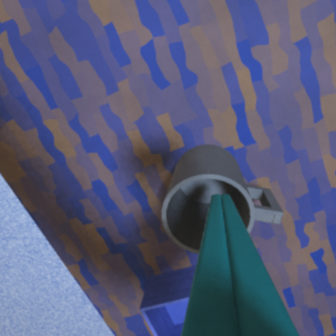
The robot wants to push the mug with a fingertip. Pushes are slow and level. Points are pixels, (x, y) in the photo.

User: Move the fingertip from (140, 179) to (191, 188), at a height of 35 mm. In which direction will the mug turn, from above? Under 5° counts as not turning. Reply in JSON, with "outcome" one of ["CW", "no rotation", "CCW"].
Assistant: {"outcome": "no rotation"}
